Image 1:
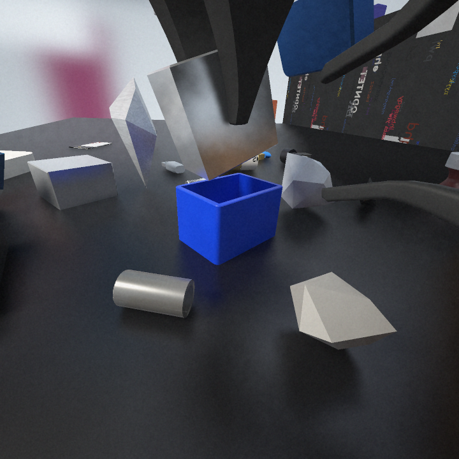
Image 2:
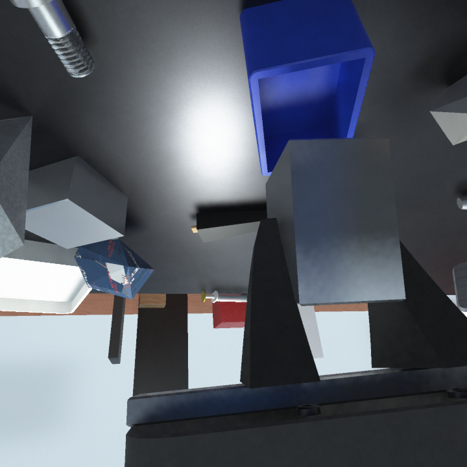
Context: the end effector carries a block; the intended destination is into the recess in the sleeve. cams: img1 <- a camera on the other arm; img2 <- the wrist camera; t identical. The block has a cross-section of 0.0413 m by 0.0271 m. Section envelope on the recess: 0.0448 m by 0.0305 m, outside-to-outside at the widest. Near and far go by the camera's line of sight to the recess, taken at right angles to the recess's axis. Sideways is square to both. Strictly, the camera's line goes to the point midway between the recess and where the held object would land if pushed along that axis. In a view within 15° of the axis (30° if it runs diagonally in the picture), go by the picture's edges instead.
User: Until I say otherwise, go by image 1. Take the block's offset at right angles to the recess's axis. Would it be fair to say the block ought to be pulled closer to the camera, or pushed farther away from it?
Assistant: pushed
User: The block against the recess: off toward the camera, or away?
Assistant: toward the camera
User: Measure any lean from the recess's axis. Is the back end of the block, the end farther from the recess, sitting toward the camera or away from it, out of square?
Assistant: Toward the camera
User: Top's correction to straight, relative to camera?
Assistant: 10° away from the camera.
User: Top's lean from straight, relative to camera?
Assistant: 10° toward the camera.
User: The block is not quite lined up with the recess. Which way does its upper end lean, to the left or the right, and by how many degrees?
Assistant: To the left, 17°
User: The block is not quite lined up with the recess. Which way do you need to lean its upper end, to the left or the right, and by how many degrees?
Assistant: To the right, 17°
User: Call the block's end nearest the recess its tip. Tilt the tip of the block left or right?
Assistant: Left
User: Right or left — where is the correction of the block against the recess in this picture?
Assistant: Right
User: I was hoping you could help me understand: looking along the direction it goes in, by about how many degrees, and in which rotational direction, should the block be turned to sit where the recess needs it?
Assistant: 11° counterclockwise
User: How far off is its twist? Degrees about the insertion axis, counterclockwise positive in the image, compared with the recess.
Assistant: -11
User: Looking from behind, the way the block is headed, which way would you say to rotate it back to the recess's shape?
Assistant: Counterclockwise.
